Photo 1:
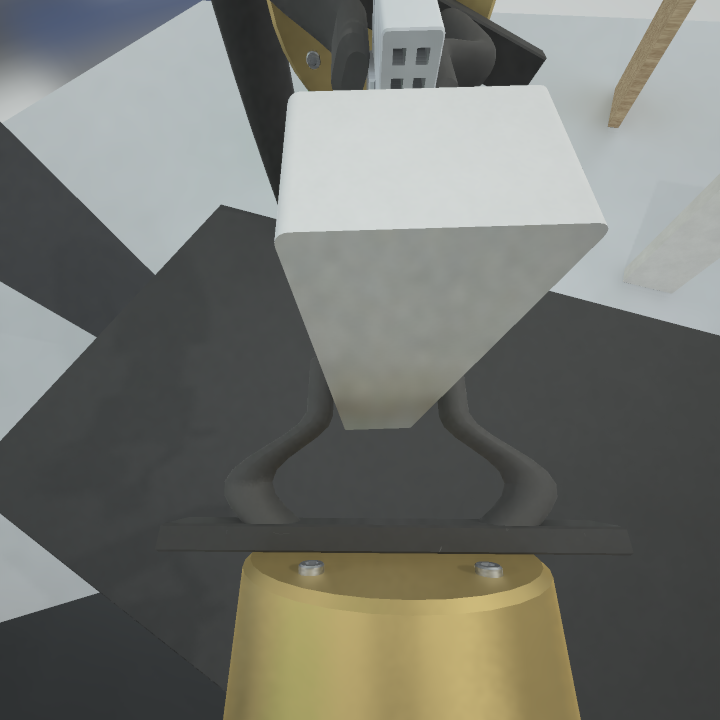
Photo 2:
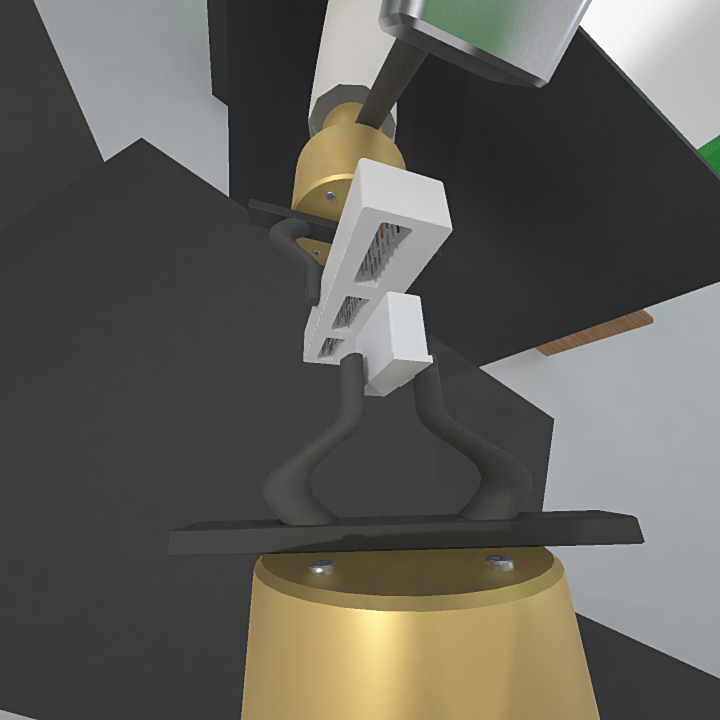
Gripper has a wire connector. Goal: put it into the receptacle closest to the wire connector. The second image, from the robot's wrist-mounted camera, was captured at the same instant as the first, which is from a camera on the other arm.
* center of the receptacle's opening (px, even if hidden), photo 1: [413, 223]
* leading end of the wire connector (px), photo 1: [402, 133]
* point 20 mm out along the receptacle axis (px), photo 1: [404, 150]
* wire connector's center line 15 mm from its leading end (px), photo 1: [396, 91]
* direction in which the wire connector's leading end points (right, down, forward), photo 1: [0.03, 0.93, -0.36]
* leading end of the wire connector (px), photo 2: [383, 320]
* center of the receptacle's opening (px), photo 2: [379, 259]
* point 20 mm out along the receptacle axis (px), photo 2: [382, 305]
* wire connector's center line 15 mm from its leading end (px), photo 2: [386, 361]
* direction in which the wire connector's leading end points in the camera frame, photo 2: [-0.04, -0.92, 0.38]
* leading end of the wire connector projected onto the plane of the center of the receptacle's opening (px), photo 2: [379, 260]
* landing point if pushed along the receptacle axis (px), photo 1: [413, 224]
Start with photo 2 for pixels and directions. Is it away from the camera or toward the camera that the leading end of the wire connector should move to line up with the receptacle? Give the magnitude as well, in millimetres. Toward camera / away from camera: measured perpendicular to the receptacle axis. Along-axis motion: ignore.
toward, 0.2 mm
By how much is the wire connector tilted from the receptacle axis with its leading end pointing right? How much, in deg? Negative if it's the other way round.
0
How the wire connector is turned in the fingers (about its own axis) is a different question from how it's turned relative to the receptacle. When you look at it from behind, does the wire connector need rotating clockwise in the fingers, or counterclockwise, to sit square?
counterclockwise
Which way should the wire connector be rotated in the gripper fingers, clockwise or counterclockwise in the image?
Counterclockwise
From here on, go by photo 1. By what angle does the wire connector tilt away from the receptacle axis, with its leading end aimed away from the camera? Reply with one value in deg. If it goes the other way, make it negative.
0
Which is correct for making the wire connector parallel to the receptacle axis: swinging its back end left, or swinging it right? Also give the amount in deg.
0°
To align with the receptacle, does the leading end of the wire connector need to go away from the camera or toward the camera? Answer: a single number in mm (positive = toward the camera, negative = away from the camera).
+0.3
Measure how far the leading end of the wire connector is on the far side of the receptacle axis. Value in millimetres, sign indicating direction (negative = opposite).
+0.3
